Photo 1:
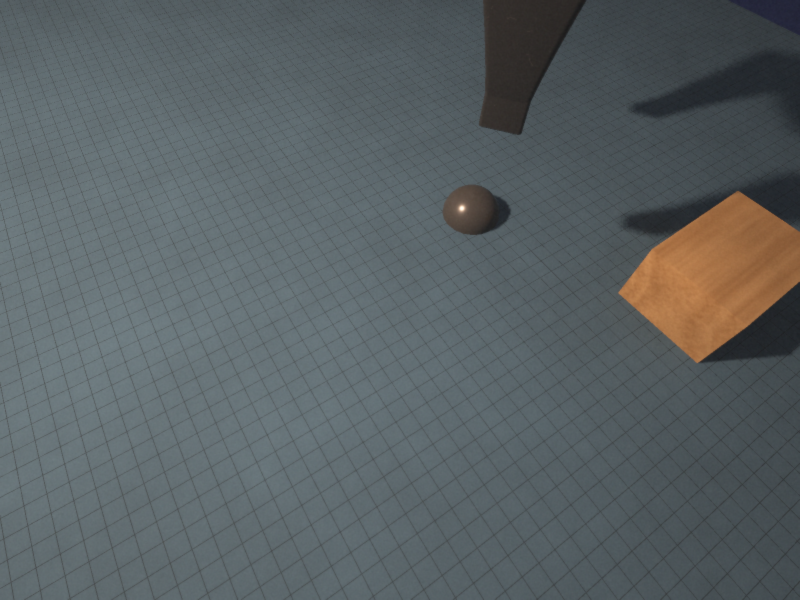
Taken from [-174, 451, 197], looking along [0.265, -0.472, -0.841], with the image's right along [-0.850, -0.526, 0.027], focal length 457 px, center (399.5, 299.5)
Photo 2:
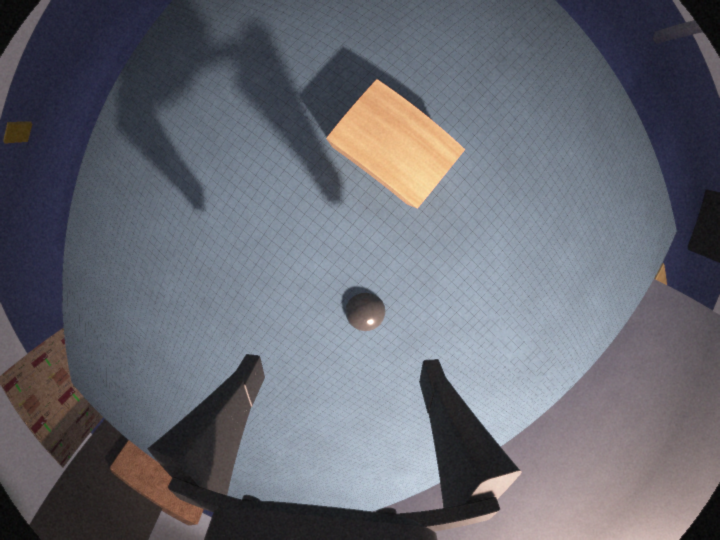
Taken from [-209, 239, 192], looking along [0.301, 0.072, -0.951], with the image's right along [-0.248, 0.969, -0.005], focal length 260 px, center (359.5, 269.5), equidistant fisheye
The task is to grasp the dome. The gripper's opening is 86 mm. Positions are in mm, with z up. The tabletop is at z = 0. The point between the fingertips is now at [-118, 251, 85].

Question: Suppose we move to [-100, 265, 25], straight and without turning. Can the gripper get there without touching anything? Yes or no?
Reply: Yes

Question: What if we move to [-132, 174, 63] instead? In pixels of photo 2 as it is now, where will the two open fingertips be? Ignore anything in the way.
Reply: [172, 293] and [291, 299]

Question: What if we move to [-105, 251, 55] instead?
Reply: [275, 354] and [404, 357]

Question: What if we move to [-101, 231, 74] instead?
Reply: [238, 366] and [375, 374]

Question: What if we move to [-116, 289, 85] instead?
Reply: [329, 386] and [477, 380]
